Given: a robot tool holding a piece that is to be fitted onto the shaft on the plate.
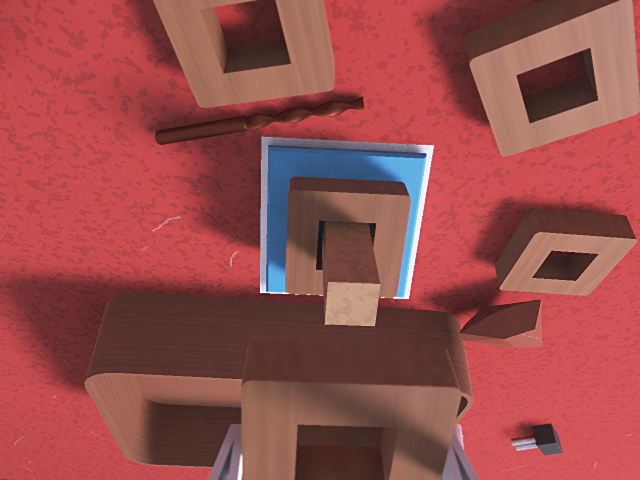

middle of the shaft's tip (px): (352, 304)
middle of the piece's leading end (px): (341, 414)
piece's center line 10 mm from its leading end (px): (343, 455)
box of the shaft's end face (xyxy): [324, 281, 380, 326]
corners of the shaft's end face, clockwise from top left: (328, 281), (380, 284), (374, 326), (324, 324)
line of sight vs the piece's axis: 46°
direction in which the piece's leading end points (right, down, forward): [-0.02, -0.48, 0.88]
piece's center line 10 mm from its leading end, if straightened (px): (343, 455)
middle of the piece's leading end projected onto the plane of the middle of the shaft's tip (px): (333, 298)

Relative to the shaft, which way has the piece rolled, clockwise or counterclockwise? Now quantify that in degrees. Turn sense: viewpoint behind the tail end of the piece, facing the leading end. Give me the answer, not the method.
0°

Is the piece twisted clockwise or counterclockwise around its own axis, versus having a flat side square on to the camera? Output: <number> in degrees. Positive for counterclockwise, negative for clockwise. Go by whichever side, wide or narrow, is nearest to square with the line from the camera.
-7

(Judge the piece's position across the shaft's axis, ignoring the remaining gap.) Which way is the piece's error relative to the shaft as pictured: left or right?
Left

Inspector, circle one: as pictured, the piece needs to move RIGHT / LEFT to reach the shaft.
Right

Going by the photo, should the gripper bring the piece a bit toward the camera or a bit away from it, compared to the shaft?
A bit away from the camera, 2.6 mm.

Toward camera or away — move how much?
2.6 mm away from the camera.
